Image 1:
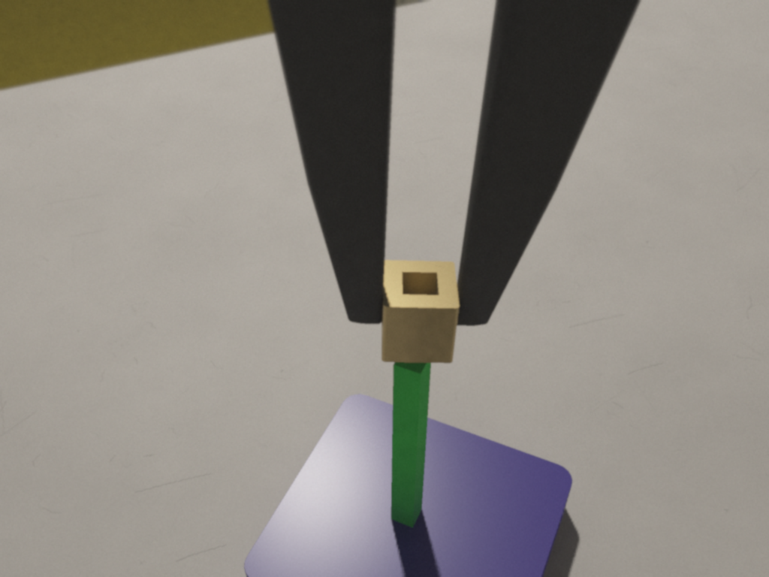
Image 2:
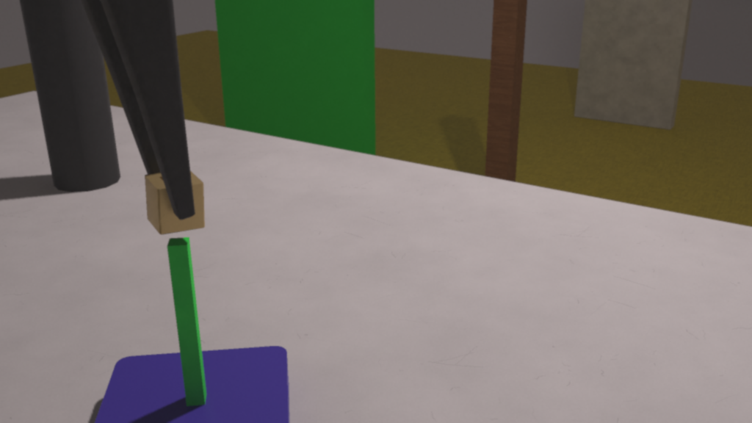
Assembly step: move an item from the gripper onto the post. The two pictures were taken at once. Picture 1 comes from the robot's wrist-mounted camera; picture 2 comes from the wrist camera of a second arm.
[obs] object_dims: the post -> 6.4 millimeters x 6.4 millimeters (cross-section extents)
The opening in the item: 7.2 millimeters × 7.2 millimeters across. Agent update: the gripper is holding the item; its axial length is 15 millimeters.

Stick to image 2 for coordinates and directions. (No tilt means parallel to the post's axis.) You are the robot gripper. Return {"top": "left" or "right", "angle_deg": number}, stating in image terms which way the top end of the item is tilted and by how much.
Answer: {"top": "right", "angle_deg": 4}
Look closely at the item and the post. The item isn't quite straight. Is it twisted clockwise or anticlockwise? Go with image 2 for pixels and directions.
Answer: anticlockwise
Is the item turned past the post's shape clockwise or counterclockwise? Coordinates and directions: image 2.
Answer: counterclockwise
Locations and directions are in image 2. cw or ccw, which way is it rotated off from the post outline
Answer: ccw
